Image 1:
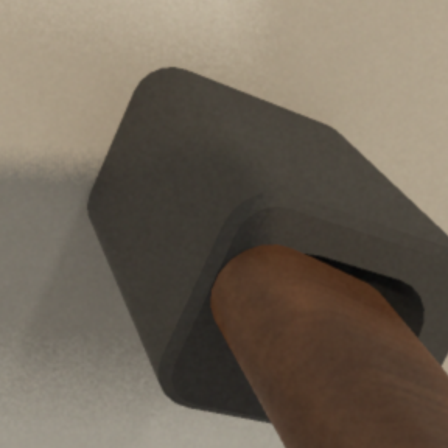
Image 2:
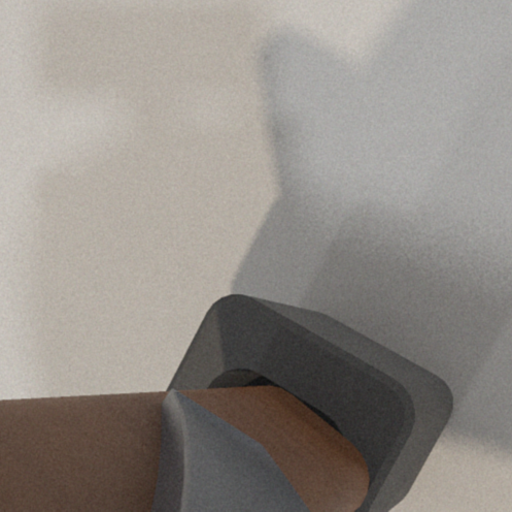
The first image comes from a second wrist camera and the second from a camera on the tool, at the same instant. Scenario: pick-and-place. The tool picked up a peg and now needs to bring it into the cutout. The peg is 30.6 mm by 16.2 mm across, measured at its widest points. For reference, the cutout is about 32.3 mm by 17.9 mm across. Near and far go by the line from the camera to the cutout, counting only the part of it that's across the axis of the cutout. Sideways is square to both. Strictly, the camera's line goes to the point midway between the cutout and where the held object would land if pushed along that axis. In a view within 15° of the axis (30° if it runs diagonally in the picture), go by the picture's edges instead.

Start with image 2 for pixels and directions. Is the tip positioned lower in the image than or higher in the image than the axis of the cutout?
lower

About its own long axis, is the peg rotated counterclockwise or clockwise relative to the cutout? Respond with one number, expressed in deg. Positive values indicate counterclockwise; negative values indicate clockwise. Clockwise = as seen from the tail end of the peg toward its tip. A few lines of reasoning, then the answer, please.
Across its tip, its midline runs from [239, 401] to [360, 504]
Matched to the cutout, that would run from [234, 410] to [365, 495]
So it's rolled about 8° clockwise
So: -8

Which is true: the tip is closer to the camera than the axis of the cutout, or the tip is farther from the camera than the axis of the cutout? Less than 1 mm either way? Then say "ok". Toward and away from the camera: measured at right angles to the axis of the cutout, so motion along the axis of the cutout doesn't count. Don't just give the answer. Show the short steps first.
Image 2: tip at [297, 450], cutout at [270, 431]
Image 1: tip at [302, 310], cutout at [336, 317]
Let g be the gap along the axis, d the offset away from image 2's camera, and s the offset downward in image 2
s ≈ 4.9 mm
In image 2 it looks -4.2 mm out along the axis: 0.32 g + 0.95 d - 0.04 s = -4.2
In image 1 it looks -3.9 mm out along the axis: 0.6 g + 0.17 d - 0.79 s = -3.9
Solving: g = 1.3 mm, d = -4.6 mm
So: closer

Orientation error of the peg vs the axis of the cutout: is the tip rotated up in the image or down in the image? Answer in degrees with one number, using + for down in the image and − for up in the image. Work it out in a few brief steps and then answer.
Tip at [297, 450]
50 mm back along its center line: [199, 480]
If it were straight, that would be at [199, 481]
The difference has a component of 0.7 px up in the image
At about 7.26 px/mm, that's 0.7 / 7.26 = 0.1 mm
Its tail end leans asin(0.1 / 50) = 0° that way
So: 0
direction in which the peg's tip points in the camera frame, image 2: [0.44, 0.14, 0.89]
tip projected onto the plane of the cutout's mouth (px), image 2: [298, 450]
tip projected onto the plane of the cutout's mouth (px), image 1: [300, 306]

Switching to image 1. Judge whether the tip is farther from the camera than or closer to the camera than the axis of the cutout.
closer

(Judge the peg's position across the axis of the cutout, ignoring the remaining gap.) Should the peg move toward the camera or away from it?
away

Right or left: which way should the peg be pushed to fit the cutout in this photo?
It should be pushed to the right.

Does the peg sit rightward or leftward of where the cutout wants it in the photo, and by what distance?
Leftward, 3.6 mm
